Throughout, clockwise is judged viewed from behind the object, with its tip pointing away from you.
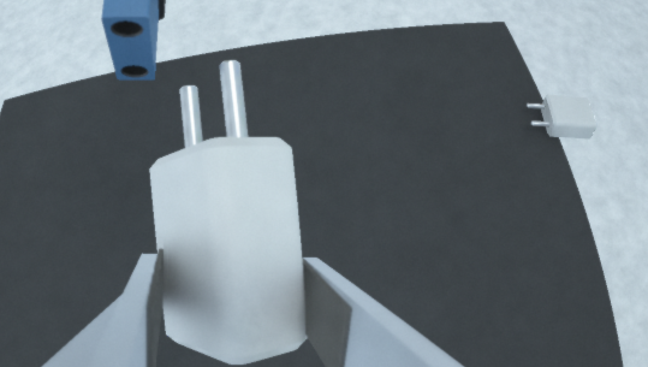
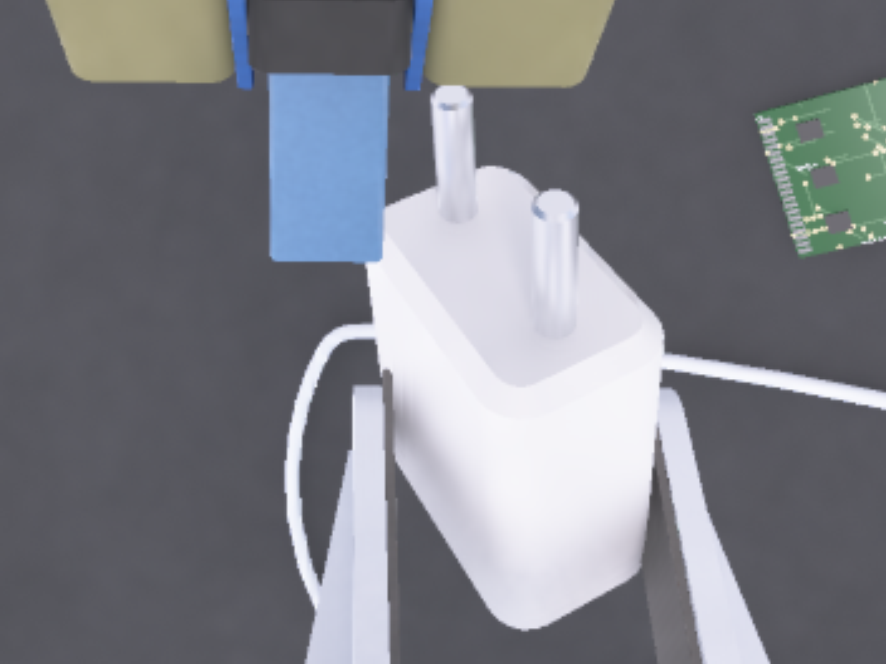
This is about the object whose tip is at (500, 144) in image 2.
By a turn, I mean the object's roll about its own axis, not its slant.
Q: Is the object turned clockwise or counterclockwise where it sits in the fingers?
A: clockwise
